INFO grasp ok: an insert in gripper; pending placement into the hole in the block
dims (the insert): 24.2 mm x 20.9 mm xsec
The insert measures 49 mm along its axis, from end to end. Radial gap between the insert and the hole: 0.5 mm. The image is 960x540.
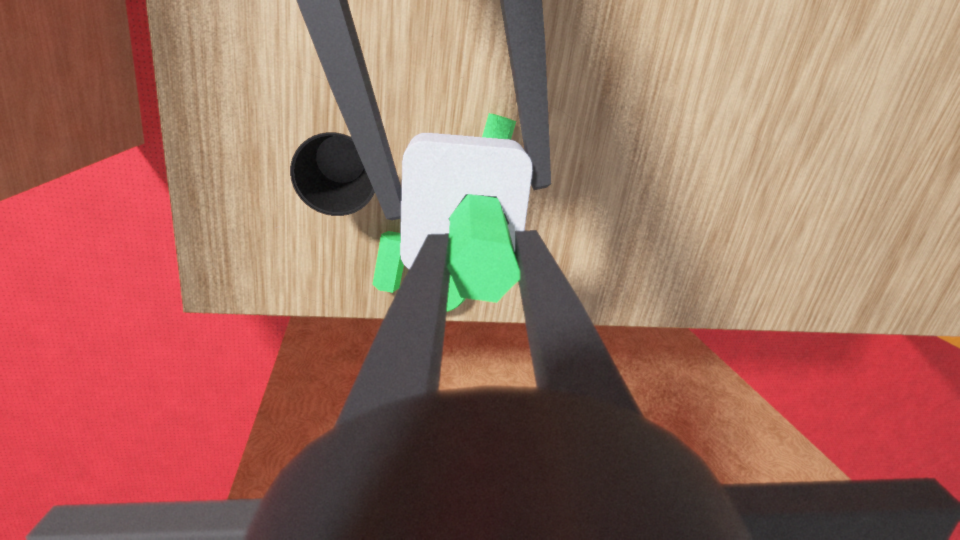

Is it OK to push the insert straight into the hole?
No. Turn the insert 5° counterclockwise, as seen from its back end. Then guide it straight in.
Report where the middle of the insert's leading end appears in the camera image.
(478, 220)
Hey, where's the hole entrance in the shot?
(478, 220)
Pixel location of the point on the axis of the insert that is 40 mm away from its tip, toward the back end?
(483, 260)
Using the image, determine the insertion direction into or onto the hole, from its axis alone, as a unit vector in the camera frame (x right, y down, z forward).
[-0.04, -0.41, 0.91]
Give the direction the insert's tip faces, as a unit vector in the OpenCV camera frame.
[-0.04, -0.43, 0.90]
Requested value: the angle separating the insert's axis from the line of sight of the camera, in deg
19°
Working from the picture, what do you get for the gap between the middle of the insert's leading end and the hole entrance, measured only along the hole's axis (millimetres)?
0.3 mm
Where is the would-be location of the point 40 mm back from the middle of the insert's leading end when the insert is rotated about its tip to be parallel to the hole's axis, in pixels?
(484, 258)
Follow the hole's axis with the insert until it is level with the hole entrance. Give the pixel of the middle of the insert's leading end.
(478, 220)
